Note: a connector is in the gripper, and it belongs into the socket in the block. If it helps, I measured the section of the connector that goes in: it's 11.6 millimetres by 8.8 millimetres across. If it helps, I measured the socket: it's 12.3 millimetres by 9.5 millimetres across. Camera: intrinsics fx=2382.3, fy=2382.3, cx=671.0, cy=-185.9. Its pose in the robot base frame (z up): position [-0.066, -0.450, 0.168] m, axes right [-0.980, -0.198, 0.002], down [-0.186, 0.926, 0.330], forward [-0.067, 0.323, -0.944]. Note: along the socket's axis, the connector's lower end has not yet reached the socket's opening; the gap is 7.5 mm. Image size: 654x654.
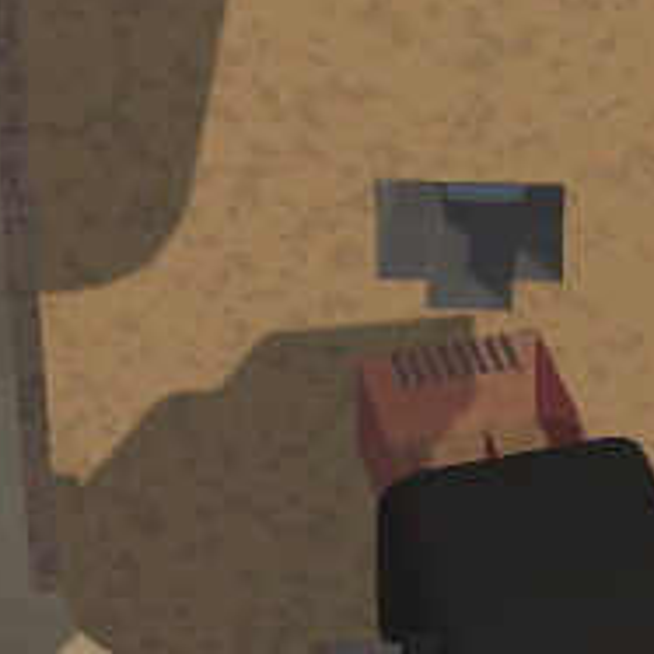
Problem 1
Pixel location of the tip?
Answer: [446, 384]
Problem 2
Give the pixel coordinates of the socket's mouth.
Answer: [469, 231]
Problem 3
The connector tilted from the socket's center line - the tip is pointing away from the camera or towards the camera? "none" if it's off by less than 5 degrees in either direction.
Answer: none
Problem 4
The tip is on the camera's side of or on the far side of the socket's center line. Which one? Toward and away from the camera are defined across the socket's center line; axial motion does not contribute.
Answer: far side
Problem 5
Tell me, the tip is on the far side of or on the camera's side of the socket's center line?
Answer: far side
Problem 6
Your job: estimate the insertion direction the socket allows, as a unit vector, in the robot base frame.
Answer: [0.00, 0.00, -1.00]
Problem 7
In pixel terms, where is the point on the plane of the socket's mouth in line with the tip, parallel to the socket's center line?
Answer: [456, 321]
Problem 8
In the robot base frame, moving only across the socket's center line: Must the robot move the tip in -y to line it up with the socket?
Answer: yes
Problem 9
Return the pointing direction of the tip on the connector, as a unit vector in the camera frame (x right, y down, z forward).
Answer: [-0.33, -0.38, 0.87]
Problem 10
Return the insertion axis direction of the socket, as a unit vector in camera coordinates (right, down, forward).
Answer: [0.00, -0.33, 0.94]
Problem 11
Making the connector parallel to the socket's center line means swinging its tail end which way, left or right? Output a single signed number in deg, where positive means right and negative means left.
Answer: -19.5
